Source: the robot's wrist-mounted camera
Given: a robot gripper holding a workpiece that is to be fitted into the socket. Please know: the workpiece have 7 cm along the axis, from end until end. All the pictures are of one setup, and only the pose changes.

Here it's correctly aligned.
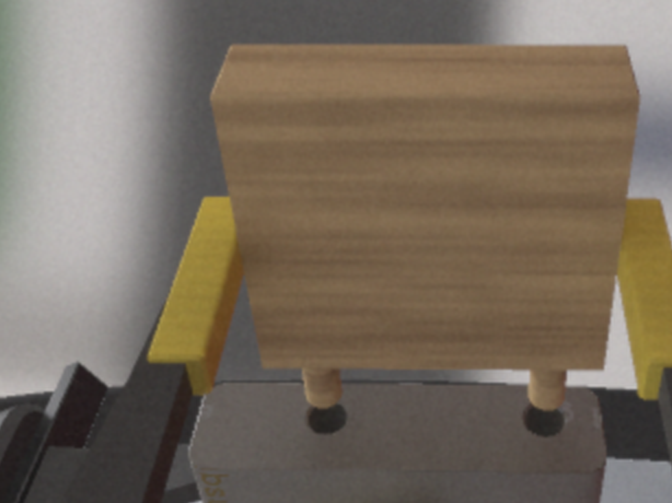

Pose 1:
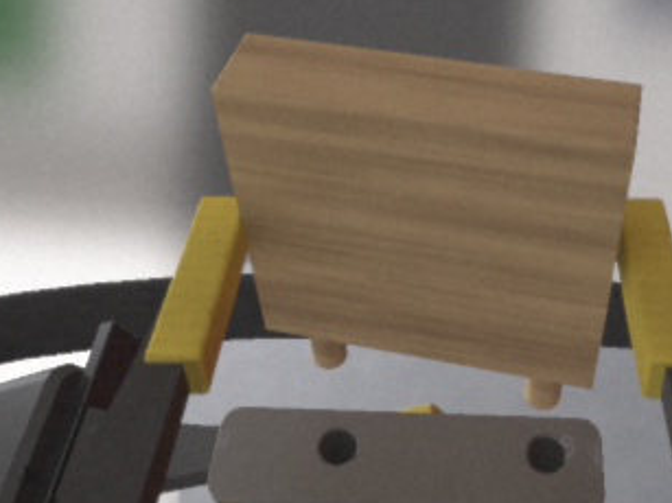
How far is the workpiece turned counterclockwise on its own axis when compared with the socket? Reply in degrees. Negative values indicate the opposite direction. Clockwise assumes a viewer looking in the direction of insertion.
-9

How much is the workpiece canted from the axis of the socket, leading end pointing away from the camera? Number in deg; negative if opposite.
-3
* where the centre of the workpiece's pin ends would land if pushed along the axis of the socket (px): [438, 416]

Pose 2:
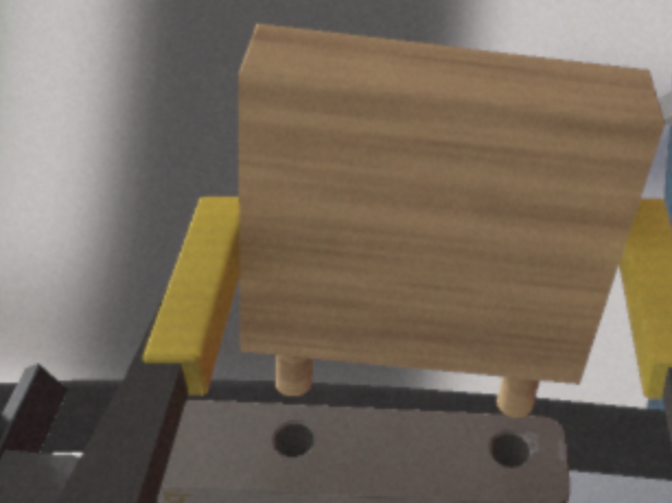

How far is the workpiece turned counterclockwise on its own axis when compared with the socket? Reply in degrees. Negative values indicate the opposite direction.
0

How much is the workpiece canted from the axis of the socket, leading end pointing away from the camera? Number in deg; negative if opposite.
0
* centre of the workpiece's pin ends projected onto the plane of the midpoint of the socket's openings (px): [403, 431]

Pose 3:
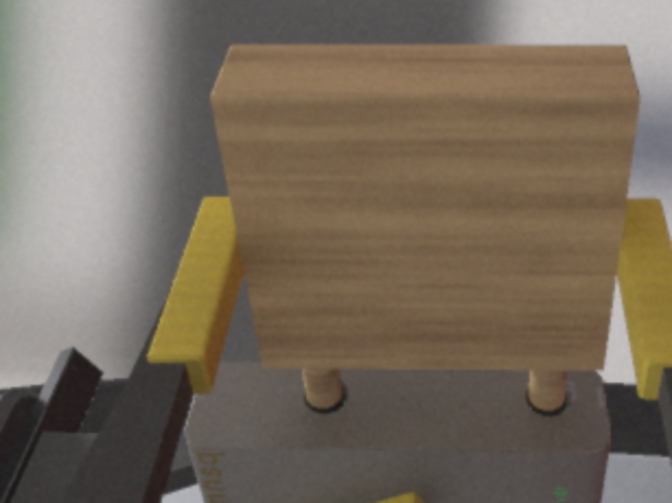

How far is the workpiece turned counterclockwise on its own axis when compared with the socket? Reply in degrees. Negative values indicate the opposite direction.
0

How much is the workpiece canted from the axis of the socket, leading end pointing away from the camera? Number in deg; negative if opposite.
0
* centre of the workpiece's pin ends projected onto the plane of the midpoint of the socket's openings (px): [435, 397]

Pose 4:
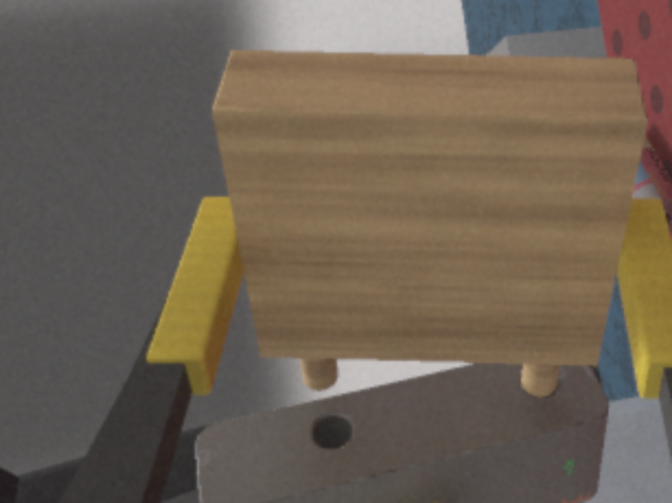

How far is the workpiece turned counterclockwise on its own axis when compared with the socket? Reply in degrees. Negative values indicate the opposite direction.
-17

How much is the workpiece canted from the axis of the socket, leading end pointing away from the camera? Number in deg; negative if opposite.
+6
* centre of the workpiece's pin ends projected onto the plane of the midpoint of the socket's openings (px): [430, 397]

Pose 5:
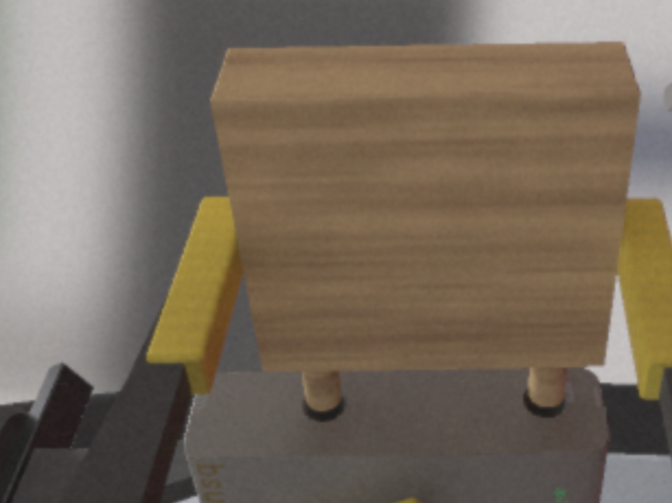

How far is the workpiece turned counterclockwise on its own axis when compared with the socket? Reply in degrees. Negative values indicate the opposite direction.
0

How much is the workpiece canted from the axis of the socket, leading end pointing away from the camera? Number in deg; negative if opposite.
0
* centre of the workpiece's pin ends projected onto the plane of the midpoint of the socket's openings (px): [435, 401]

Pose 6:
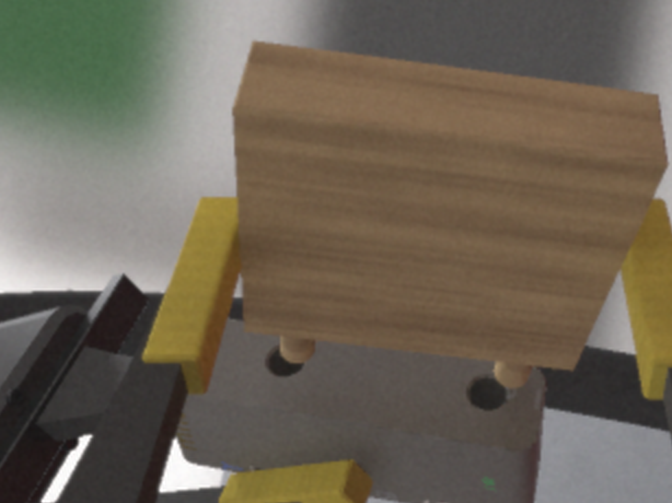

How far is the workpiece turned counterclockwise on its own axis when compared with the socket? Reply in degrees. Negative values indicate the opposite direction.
+9

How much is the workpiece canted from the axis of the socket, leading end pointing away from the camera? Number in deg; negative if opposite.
+8
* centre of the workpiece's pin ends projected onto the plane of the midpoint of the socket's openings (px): [406, 381]

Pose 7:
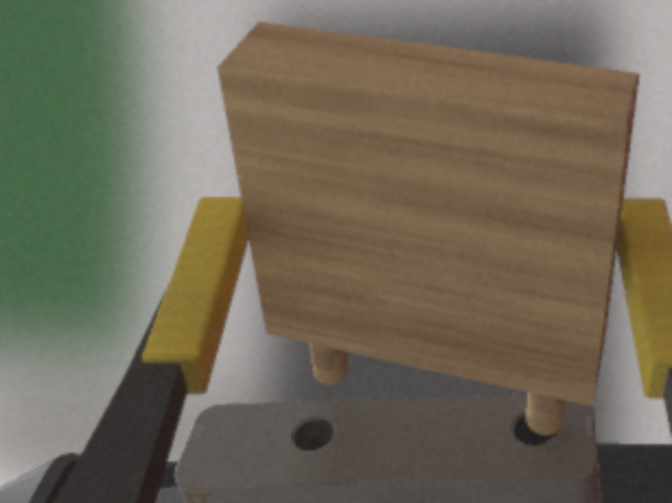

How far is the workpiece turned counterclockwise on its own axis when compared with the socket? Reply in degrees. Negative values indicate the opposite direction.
-12

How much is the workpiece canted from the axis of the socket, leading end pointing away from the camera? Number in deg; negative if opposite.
+6
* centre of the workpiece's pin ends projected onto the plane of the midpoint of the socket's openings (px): [437, 409]
